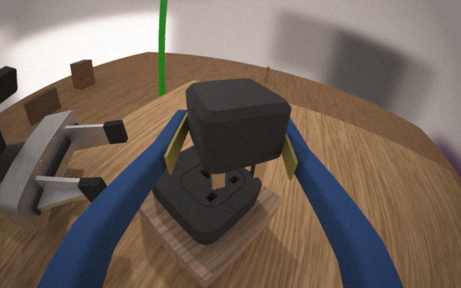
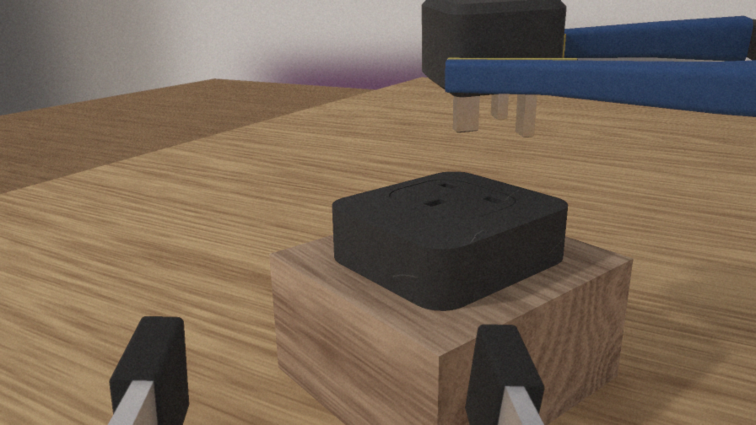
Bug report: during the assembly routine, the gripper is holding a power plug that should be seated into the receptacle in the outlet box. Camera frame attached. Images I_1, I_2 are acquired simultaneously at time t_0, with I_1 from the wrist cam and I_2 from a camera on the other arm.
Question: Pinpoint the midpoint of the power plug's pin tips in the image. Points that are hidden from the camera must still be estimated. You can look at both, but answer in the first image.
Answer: (230, 168)
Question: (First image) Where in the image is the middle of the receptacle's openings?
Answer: (213, 179)
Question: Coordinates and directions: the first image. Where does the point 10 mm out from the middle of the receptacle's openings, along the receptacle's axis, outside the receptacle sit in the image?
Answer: (214, 169)
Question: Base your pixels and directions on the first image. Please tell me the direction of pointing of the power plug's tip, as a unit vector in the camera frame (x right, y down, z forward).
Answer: [-0.03, 0.82, 0.58]
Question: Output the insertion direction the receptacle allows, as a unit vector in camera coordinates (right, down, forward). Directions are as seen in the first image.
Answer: [-0.12, 0.81, 0.58]
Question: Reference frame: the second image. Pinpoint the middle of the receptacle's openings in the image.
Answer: (451, 197)
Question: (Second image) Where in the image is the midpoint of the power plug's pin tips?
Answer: (485, 128)
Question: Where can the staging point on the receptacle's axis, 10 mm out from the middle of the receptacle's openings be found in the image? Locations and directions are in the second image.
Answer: (452, 170)
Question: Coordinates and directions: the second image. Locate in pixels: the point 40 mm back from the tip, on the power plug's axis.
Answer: (490, 9)
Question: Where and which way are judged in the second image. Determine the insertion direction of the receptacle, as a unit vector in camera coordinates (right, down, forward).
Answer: [0.02, 0.94, 0.34]
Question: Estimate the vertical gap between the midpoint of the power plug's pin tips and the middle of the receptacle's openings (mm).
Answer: 23 mm
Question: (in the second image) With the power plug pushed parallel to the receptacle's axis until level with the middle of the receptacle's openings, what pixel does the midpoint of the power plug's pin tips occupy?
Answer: (483, 190)
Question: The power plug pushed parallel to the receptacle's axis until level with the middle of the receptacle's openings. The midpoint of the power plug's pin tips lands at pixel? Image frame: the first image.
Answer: (226, 193)
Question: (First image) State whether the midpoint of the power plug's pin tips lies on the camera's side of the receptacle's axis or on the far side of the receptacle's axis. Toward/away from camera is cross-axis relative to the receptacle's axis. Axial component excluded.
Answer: Camera's side
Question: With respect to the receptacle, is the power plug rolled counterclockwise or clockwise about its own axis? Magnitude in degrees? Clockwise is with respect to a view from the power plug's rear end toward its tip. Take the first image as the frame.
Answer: Clockwise, 27°
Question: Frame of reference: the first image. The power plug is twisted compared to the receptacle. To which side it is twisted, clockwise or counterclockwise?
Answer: Clockwise
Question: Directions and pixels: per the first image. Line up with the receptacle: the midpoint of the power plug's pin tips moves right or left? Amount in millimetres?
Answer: Left, 10 mm
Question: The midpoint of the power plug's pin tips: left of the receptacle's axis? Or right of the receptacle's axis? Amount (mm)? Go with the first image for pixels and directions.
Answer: Right, 10 mm
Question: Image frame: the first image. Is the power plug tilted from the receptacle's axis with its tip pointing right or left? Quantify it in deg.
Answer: Right, 5°
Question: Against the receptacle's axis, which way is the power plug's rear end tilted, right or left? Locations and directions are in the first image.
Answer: Left
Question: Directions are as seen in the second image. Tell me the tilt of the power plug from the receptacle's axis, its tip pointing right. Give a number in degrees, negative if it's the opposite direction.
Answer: 0
